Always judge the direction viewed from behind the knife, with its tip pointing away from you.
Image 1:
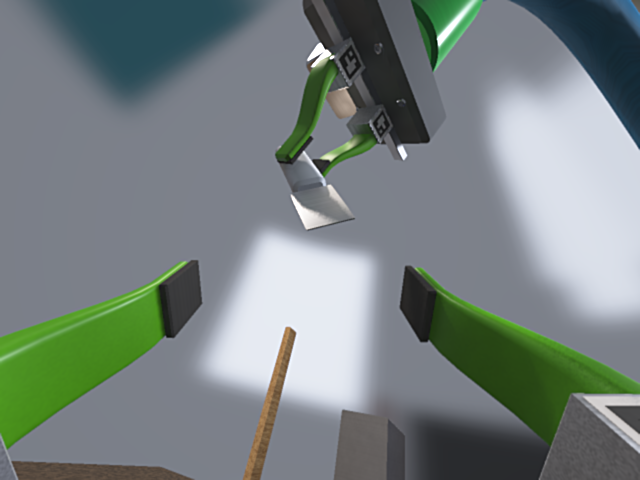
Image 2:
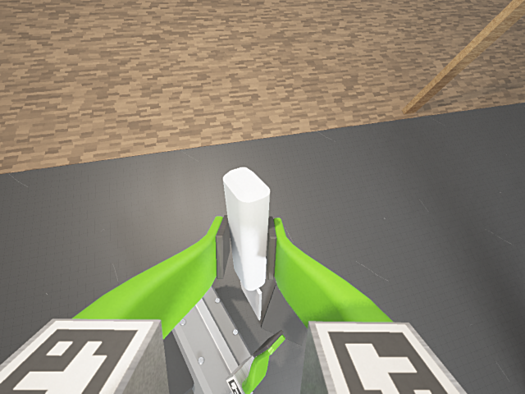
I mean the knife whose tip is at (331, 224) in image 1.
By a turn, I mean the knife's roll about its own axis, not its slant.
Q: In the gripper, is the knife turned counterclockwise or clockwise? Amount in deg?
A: 31 deg counterclockwise
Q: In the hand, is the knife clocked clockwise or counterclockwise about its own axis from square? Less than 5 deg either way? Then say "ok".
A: counterclockwise
